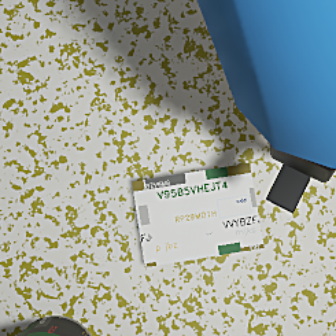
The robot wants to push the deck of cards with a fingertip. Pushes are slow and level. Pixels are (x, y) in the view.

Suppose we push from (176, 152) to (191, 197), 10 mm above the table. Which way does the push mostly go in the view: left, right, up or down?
down

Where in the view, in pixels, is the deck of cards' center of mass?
(197, 214)

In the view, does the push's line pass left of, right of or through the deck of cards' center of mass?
Through it

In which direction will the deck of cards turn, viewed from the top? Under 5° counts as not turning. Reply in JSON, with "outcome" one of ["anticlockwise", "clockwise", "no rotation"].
{"outcome": "no rotation"}
